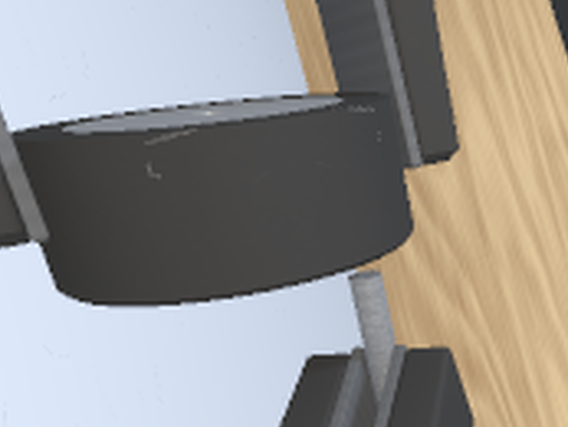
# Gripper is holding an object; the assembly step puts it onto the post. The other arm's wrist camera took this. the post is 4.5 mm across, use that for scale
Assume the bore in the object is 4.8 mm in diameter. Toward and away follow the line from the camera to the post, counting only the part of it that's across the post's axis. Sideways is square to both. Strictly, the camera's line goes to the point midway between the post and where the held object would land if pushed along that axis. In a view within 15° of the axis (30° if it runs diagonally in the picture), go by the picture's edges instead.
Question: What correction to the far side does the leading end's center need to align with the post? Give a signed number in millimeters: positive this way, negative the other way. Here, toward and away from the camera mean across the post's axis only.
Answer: 0.2

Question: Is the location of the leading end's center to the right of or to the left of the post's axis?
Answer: left

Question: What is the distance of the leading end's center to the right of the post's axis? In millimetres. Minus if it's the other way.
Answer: -13.7
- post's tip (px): (364, 274)
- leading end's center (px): (249, 254)
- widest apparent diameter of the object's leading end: 361 px
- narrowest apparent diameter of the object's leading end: 72 px
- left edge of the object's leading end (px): (61, 284)
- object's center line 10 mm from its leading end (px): (228, 177)
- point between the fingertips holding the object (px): (232, 199)
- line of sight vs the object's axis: 78°
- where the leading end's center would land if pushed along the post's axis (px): (259, 293)
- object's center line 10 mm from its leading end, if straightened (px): (228, 177)
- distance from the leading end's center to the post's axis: 13.7 mm
